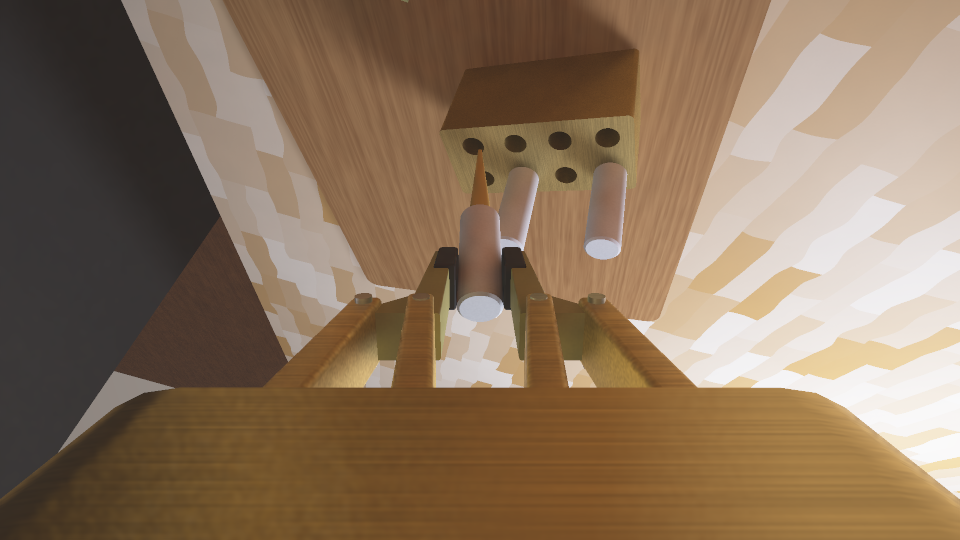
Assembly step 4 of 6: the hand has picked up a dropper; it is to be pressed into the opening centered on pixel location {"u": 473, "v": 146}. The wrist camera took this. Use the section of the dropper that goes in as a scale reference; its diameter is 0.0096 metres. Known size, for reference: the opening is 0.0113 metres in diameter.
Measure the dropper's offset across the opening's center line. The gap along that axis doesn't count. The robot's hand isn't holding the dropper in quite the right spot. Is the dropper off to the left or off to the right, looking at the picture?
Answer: It's off to the right.
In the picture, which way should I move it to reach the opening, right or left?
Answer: left
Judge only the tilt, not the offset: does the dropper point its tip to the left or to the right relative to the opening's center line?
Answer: left
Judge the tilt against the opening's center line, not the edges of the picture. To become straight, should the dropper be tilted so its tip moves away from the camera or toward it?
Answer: It should be tilted so its tip moves toward the camera.
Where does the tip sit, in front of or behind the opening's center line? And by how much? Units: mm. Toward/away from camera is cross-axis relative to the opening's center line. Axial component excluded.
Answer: in front, 8.9 mm
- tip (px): (480, 150)
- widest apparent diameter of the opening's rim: 22 px
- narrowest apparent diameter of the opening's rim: 16 px
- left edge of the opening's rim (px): (462, 142)
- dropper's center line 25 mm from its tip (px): (480, 181)
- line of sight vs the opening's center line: 43°
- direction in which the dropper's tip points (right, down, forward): [0.00, -0.72, 0.69]
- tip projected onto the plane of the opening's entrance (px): (484, 136)
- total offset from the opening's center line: 9.7 mm
